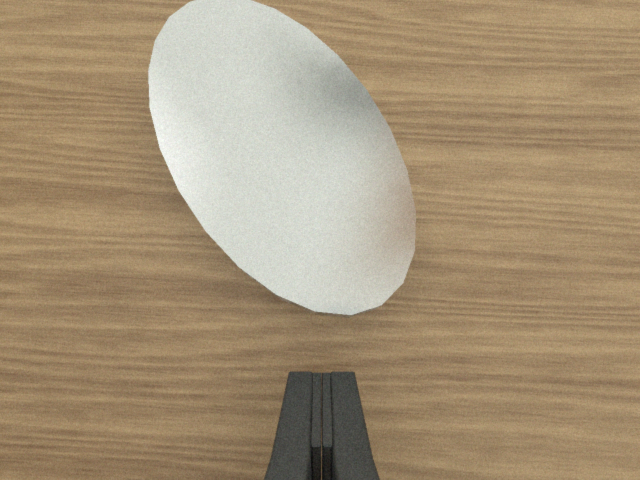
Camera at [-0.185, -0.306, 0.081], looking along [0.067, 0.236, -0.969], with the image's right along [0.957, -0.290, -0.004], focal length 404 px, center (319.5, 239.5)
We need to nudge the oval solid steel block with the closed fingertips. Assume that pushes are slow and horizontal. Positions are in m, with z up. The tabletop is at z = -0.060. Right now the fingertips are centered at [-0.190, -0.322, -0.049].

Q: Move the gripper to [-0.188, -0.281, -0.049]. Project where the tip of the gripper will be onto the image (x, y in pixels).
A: [289, 269]

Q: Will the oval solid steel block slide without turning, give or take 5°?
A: Yes
